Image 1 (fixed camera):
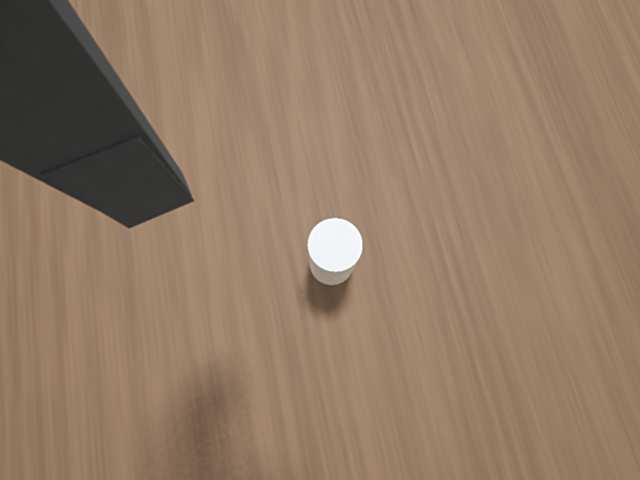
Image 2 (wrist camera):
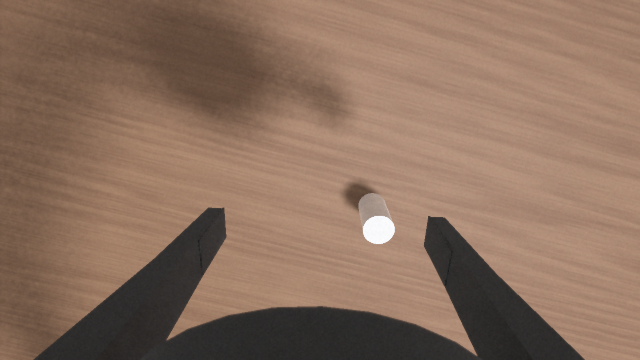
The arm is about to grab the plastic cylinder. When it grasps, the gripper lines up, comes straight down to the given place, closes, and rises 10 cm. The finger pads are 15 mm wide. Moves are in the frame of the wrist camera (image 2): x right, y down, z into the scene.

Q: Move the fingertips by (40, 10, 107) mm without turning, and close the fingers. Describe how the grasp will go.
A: It's held firmly, and lifts cleanly.

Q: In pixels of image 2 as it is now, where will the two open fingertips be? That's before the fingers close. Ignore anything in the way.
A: (316, 217) and (433, 222)

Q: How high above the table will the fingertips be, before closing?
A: 25 mm

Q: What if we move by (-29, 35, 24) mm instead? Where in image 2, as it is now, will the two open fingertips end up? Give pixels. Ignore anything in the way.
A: (183, 282) and (355, 290)

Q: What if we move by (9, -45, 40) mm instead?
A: (260, 136) and (418, 142)

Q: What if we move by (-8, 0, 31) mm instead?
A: (227, 215) and (393, 222)

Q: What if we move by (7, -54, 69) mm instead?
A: (265, 127) and (402, 132)

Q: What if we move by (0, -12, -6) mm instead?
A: (221, 197) and (430, 206)

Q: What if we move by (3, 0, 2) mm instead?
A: (232, 221) and (429, 230)

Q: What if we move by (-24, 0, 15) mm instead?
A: (186, 218) and (368, 226)
